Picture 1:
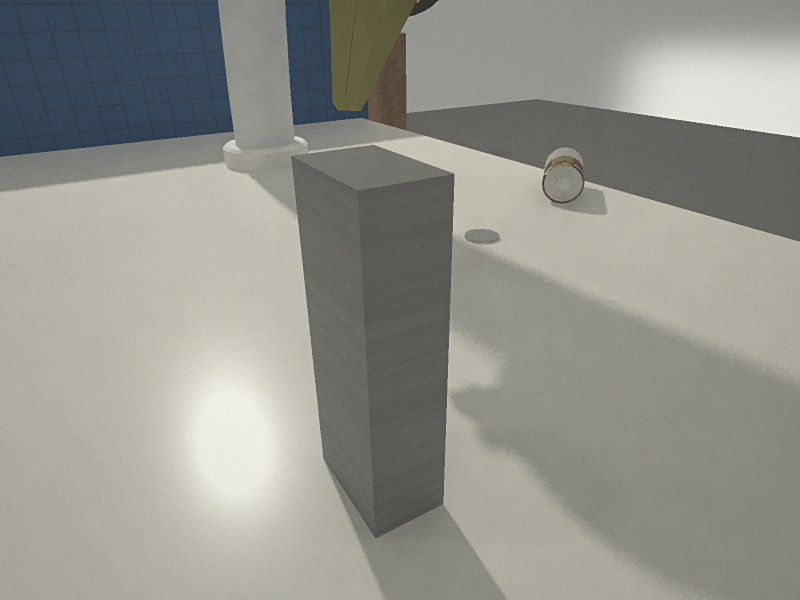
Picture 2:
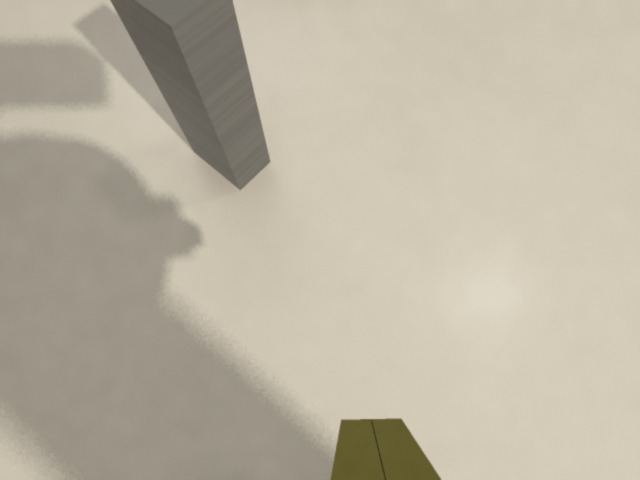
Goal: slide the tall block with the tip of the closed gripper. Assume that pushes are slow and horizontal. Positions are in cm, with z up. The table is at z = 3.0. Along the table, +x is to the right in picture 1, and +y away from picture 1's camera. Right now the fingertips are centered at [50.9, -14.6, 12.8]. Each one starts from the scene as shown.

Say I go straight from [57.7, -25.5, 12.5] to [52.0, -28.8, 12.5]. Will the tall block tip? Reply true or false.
true

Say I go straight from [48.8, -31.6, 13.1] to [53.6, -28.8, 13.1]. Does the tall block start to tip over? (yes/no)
yes
